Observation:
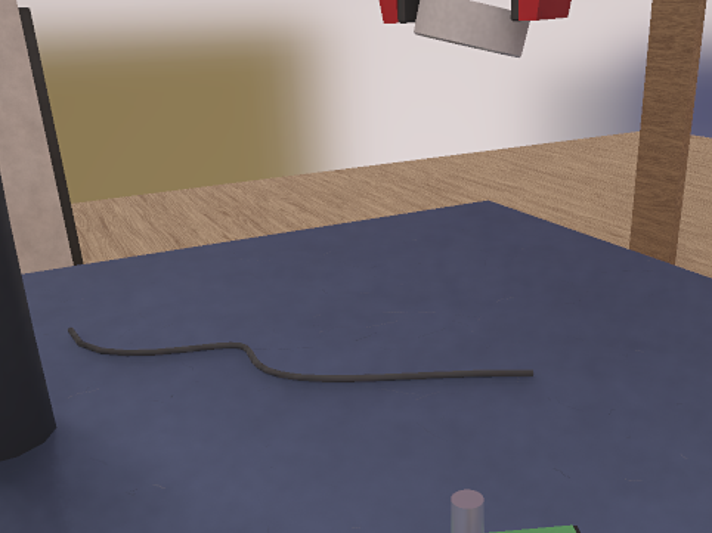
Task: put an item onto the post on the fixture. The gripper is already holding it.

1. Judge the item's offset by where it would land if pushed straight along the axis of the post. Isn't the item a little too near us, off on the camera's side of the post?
Yes
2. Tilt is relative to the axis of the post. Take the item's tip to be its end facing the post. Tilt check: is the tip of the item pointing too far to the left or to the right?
left
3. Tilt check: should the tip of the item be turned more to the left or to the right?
right
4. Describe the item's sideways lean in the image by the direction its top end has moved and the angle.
Right, 13°
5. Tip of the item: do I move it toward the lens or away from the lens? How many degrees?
Away from the lens, 2°
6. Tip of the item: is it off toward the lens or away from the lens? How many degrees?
Toward the lens, 2°
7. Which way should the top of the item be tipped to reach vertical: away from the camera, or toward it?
toward
